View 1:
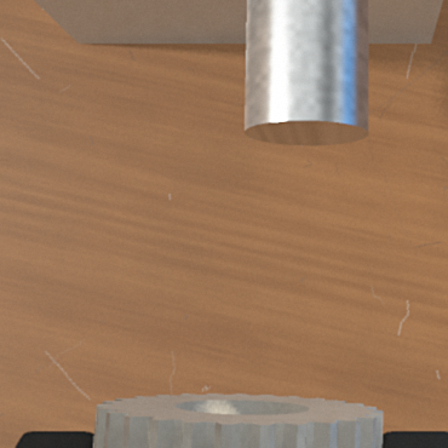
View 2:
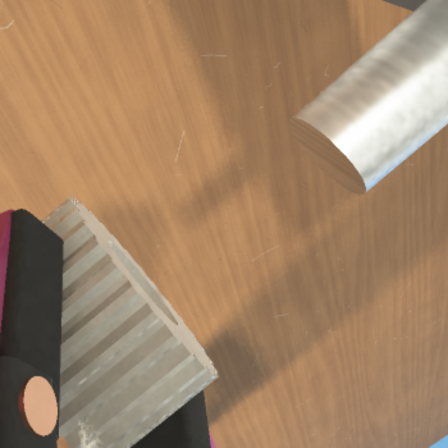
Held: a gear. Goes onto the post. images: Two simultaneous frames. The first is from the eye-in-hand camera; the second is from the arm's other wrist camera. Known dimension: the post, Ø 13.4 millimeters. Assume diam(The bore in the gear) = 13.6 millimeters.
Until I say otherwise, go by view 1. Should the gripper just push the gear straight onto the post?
Not yet. Move the gear 6.2 mm right. Then push it straight on.
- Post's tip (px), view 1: [306, 133]
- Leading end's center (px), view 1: [242, 406]
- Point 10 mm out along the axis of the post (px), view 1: [305, 226]
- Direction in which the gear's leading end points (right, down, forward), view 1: [0.03, -0.98, 0.17]
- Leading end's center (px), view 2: [143, 281]
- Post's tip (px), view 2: [325, 156]
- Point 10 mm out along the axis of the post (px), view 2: [266, 206]
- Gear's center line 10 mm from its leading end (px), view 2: [82, 331]
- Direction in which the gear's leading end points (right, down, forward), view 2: [0.76, -0.64, -0.06]
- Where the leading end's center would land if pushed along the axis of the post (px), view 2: [318, 131]
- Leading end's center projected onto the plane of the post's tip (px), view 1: [248, 132]
